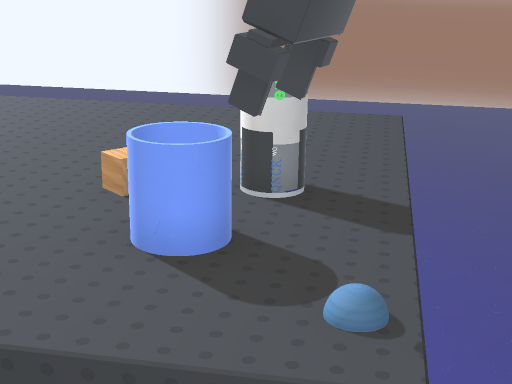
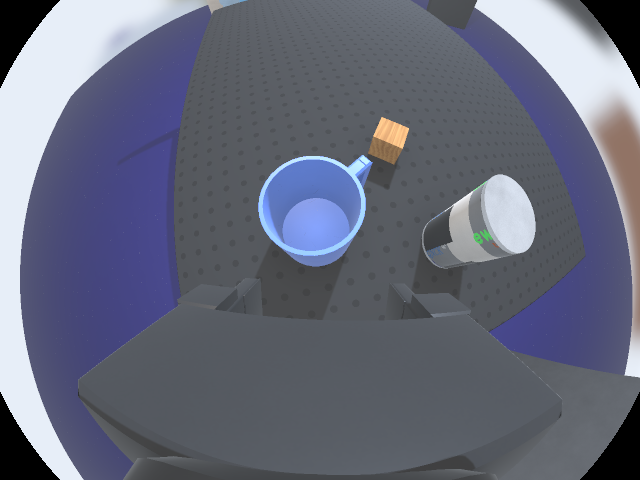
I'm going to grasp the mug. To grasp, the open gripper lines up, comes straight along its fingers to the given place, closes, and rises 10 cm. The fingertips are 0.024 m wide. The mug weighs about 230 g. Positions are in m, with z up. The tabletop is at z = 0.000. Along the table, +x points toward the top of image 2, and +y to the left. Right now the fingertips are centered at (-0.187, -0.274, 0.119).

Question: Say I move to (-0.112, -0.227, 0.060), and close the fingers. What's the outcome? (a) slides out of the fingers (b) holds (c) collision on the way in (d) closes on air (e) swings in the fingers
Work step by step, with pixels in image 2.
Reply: Open fingertips: (235, 210) and (312, 211)
Their height above the table: 0.060 m
Way in: clear.
The fingers overlap it by 0.035 m from their tips.
Width at the pads: 0.011 m
Once gripped, the pads press on it about 15° from head-on.
Weight: about 230 g
Center of mass: (318, 216)
The pads can hold that.
Answer: b

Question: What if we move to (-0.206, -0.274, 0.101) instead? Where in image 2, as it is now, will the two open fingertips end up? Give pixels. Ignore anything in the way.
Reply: (269, 323) and (379, 327)

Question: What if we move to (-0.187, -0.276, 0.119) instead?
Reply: (264, 297) and (390, 301)

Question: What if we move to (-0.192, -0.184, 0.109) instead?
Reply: (157, 292) and (240, 306)

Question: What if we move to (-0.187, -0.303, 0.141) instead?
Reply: (307, 301) and (449, 300)

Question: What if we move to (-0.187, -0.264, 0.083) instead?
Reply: (262, 294) and (360, 299)

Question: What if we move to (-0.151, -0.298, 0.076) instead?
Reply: (309, 247) and (400, 250)

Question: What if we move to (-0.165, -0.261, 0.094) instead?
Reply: (255, 263) and (359, 267)

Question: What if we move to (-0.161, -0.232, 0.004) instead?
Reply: (255, 267) and (319, 270)
